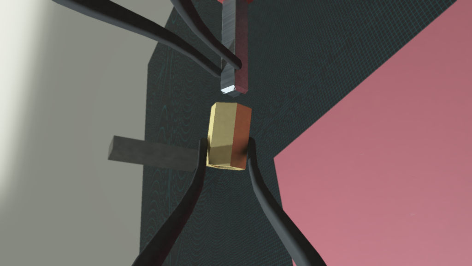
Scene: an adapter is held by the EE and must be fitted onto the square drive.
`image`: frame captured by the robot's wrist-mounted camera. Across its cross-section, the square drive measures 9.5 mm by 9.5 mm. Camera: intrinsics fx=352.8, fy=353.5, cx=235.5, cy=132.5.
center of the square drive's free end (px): (234, 93)
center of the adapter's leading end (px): (231, 107)
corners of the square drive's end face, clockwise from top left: (222, 93), (234, 88), (246, 93), (234, 98)
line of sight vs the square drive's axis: 67°
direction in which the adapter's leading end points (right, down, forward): [0.11, -0.98, 0.18]
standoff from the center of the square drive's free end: 7.3 mm
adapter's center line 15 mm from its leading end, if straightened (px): (231, 138)
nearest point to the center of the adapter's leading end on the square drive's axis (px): (234, 108)
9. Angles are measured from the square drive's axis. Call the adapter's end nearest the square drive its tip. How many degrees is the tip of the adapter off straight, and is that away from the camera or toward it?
6°, toward the camera
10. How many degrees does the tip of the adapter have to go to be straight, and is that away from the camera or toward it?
6°, away from the camera
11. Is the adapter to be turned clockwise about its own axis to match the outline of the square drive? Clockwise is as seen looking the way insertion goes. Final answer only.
no
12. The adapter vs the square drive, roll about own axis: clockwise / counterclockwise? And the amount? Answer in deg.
30° clockwise
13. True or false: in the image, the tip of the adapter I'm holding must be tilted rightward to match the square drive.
False
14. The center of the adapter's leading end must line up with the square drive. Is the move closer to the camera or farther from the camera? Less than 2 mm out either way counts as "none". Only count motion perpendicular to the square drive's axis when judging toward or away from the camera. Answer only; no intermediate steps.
none
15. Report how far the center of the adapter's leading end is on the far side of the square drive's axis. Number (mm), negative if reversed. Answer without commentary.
-1.1
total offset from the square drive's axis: 1.7 mm
